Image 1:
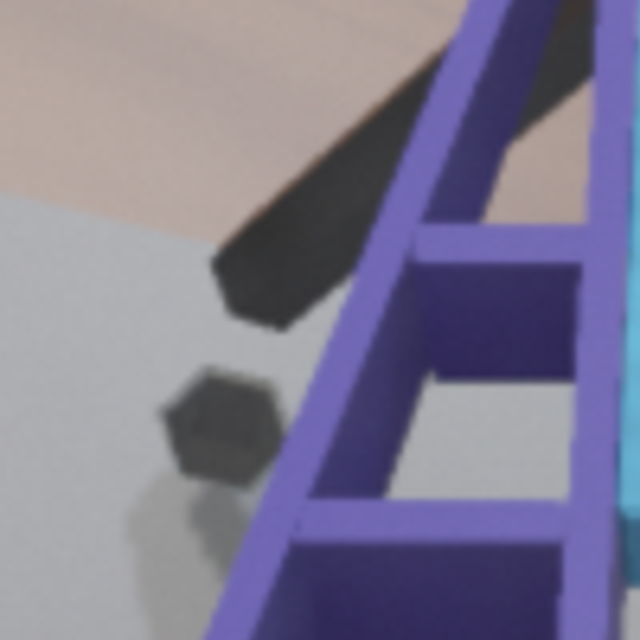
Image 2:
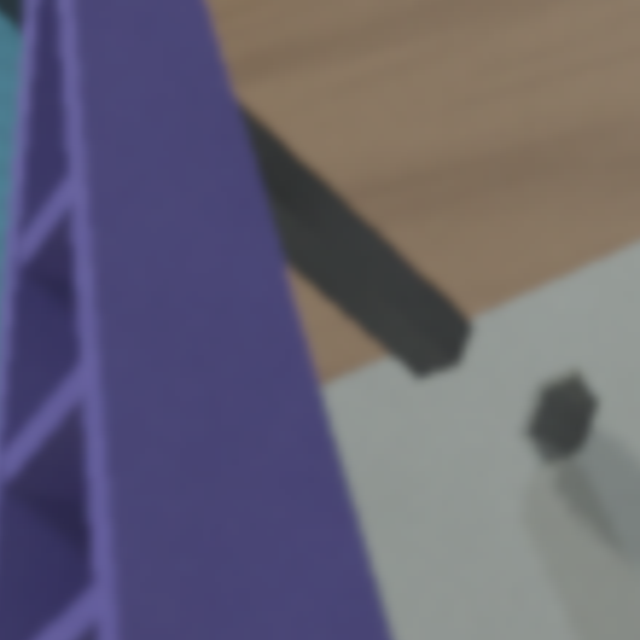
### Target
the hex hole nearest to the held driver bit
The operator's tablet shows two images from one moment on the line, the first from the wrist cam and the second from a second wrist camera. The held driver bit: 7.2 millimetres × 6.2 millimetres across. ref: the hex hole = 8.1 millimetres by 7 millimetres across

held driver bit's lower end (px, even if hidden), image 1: [258, 281]
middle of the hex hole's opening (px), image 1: [227, 427]
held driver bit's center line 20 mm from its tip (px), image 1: [423, 140]
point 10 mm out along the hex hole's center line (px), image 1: [250, 352]
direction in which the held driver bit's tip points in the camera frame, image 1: [-0.56, 0.49, 0.67]
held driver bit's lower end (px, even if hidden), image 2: [437, 341]
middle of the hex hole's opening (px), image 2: [559, 417]
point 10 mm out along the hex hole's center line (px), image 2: [475, 383]
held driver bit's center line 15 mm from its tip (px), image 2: [350, 262]
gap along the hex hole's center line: 13.7 mm
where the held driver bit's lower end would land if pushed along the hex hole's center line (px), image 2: [552, 390]
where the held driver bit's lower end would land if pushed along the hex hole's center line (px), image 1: [227, 387]
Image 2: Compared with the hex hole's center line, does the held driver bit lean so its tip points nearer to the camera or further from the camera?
further
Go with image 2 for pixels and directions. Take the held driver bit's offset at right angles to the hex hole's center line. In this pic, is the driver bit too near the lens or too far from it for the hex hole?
Too far
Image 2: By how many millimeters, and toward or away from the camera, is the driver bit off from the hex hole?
2.0 mm away from the camera.
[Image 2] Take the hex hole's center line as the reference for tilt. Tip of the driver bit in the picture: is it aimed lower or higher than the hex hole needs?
lower
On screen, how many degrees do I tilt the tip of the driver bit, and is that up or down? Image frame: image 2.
11°, up
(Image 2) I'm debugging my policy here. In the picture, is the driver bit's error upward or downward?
Upward
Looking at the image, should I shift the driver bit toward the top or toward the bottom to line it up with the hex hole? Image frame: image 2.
Shift it toward the bottom of the image.
